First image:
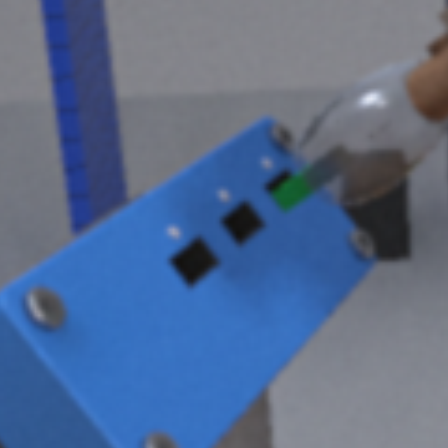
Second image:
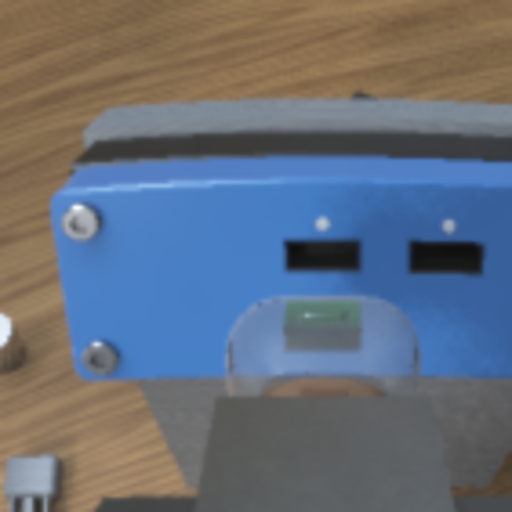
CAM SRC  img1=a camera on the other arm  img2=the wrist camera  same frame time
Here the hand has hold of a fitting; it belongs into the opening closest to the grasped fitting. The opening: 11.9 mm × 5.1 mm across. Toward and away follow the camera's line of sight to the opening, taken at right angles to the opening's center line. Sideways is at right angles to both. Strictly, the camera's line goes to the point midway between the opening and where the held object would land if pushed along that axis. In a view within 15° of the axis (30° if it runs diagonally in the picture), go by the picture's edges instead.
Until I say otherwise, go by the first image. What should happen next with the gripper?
It's lined up and straight, so slide it straight in.

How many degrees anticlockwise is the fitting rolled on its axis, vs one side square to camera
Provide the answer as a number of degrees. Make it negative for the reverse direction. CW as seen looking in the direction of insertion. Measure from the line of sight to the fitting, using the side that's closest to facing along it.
+2
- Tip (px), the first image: (289, 194)
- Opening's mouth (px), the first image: (195, 261)
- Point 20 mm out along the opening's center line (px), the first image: (281, 200)
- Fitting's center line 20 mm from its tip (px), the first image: (382, 128)
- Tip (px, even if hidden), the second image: (322, 307)
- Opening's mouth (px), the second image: (322, 256)
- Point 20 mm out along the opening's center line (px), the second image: (323, 303)
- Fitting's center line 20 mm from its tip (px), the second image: (323, 372)
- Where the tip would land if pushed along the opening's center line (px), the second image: (322, 256)
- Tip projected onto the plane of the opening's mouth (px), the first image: (195, 261)
